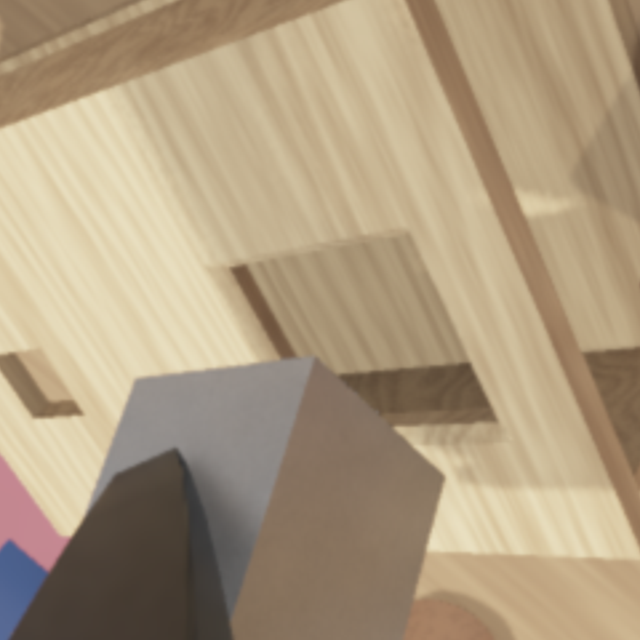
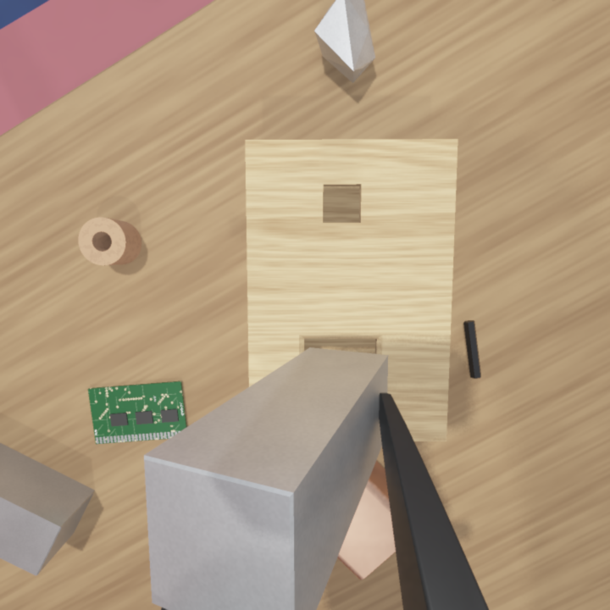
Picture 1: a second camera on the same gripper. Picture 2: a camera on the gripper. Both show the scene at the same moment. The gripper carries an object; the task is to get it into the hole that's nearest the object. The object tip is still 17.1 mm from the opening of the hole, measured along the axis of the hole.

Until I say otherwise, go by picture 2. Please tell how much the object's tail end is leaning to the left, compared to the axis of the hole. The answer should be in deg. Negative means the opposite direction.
20
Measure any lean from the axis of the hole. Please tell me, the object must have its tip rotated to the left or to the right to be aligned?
To the left.
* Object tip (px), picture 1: (289, 423)
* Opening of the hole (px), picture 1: (353, 351)
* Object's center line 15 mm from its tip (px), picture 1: (256, 528)
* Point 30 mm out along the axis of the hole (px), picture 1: (245, 499)
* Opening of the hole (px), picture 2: (340, 375)
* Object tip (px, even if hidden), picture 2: (347, 389)
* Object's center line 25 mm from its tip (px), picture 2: (325, 416)
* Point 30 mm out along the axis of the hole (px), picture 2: (346, 402)
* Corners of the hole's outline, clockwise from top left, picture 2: (304, 339), (377, 339), (376, 410), (304, 410)
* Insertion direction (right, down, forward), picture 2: [0.01, -0.10, 0.99]
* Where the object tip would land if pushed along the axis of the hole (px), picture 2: (343, 375)
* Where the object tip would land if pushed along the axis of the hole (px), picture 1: (349, 343)
